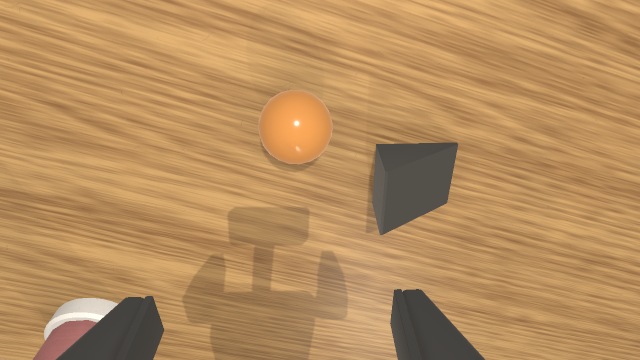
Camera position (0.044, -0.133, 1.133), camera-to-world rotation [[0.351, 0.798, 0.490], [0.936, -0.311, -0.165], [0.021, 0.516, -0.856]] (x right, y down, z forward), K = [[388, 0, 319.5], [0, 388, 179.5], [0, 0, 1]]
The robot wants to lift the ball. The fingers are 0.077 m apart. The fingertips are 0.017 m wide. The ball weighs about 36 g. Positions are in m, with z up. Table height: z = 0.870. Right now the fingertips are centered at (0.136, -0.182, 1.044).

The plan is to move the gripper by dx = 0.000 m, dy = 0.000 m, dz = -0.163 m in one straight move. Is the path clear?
Yes
